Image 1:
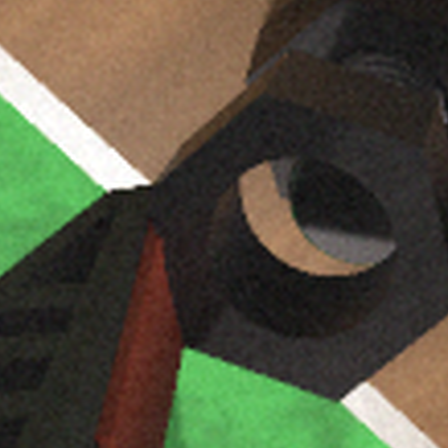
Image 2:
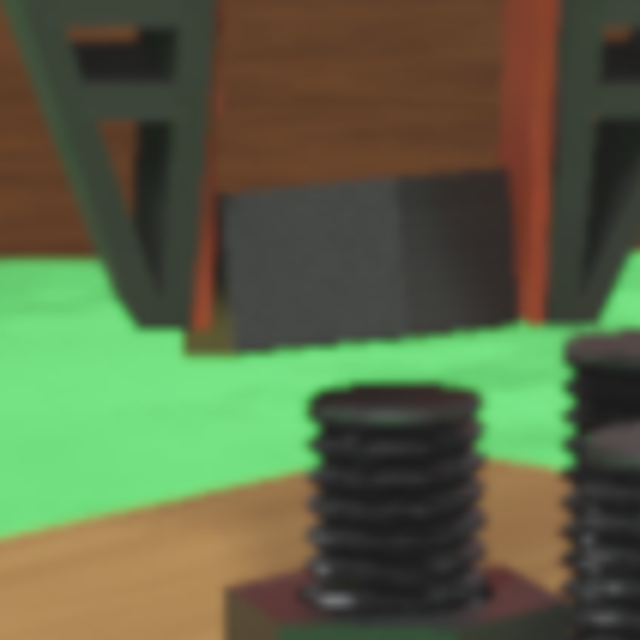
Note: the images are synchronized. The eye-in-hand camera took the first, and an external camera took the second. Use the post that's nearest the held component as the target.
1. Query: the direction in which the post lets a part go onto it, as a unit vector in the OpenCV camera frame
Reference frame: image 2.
[0.00, 1.00, 0.03]
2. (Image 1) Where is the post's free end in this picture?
[365, 201]
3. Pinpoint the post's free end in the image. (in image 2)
[396, 394]
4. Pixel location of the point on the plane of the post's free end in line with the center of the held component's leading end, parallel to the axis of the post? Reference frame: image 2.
[352, 388]
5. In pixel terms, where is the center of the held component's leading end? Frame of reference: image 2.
[352, 344]
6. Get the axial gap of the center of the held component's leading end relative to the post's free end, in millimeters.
2.8 mm
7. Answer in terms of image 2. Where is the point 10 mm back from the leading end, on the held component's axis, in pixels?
[337, 186]
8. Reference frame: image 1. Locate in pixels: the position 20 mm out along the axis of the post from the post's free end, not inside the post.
[343, 369]
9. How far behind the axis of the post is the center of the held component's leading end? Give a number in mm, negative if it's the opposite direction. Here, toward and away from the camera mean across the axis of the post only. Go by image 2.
2.1
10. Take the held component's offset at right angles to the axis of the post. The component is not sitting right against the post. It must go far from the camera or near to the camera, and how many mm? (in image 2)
Near to the camera, by 2.1 mm.
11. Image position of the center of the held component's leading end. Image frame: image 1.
[327, 192]
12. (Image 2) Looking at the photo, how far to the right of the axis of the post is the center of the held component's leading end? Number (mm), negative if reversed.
-2.8
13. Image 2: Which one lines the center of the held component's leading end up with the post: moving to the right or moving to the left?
right
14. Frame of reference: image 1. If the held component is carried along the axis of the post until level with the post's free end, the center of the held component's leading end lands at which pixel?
[330, 172]
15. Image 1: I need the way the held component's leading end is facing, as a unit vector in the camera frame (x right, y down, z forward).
[0.15, -0.17, 0.97]
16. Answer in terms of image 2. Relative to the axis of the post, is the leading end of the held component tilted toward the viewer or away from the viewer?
toward
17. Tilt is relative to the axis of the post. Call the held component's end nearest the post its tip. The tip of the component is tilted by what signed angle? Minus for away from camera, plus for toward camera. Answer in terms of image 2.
+9.0°
